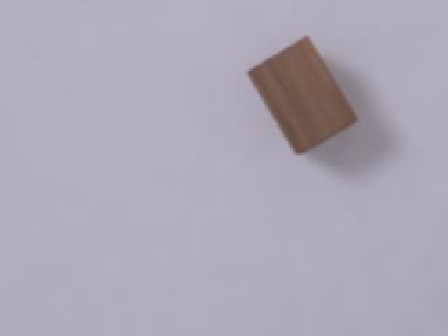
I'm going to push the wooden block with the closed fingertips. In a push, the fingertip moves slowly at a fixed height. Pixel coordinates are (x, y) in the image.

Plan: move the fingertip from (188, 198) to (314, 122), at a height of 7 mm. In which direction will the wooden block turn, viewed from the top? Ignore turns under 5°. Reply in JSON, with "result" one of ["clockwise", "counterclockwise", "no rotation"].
{"result": "counterclockwise"}

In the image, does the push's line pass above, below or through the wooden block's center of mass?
Below it

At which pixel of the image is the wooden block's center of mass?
(305, 98)

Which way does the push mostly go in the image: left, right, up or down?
right
